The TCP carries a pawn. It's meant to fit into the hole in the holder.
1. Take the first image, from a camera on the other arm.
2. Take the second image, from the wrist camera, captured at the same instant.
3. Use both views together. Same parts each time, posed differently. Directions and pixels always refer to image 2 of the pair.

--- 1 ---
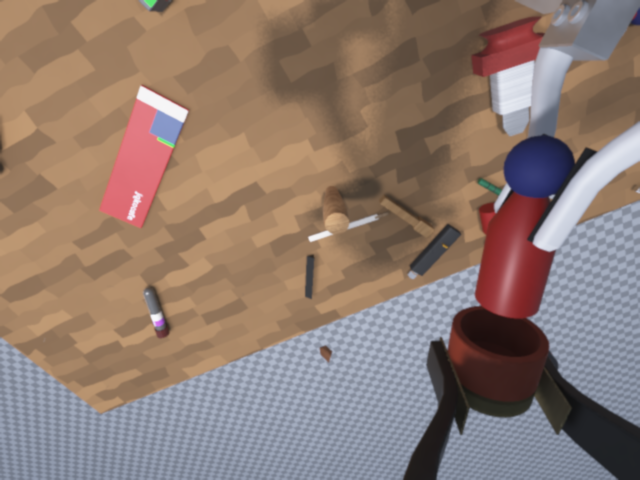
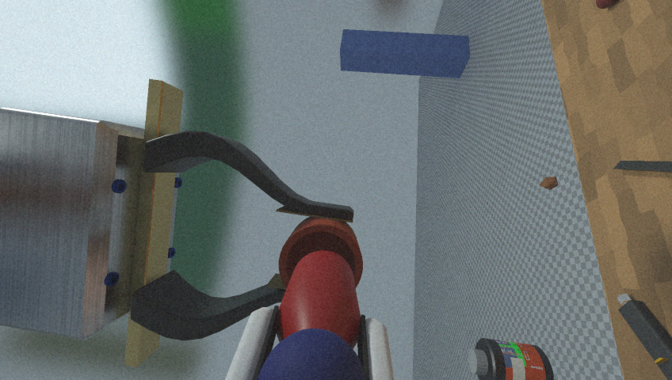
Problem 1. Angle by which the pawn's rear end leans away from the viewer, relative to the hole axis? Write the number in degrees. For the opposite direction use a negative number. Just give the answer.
0
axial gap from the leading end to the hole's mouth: 10.6 mm

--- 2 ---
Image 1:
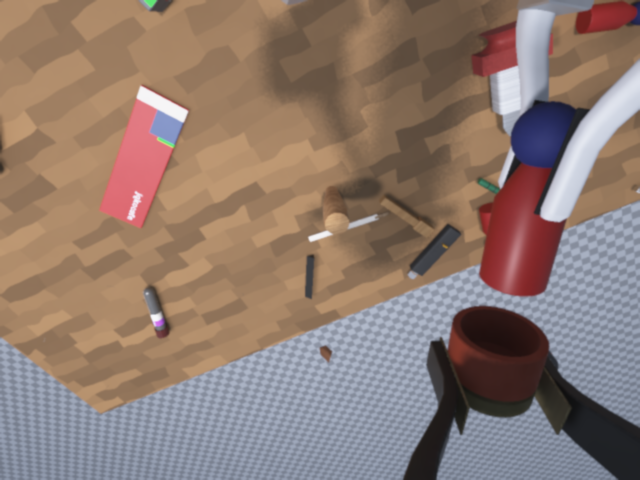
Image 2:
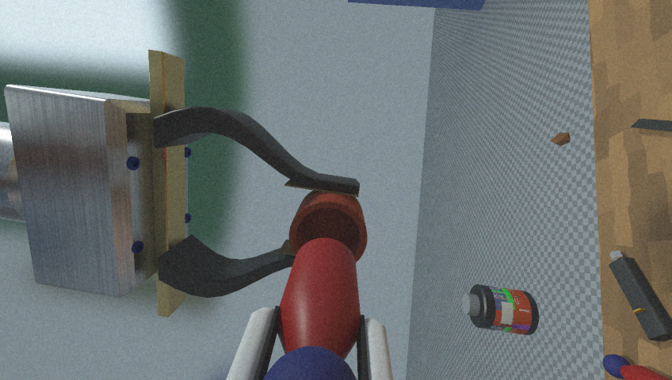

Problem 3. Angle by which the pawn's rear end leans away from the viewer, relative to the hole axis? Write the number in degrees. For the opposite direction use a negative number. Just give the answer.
0
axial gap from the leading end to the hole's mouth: 19.2 mm

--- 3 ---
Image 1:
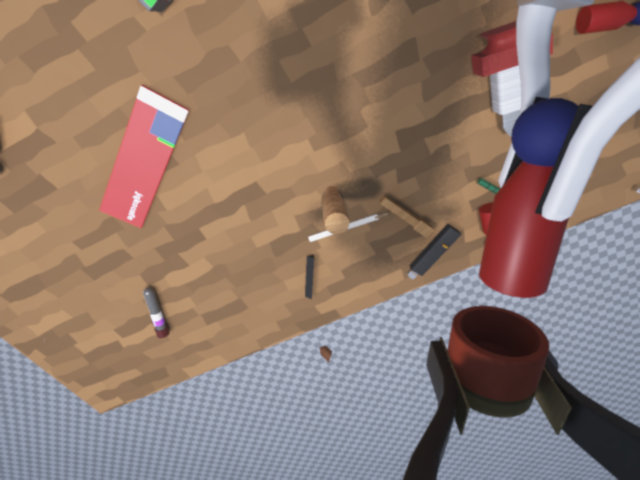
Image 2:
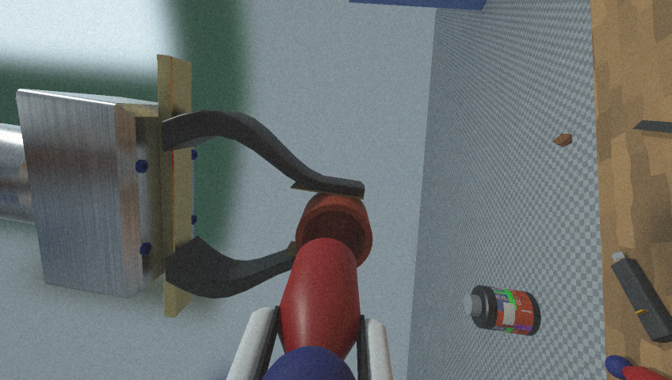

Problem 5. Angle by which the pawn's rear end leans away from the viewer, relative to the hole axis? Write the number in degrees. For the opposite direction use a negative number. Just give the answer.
0
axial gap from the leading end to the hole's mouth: 20.2 mm
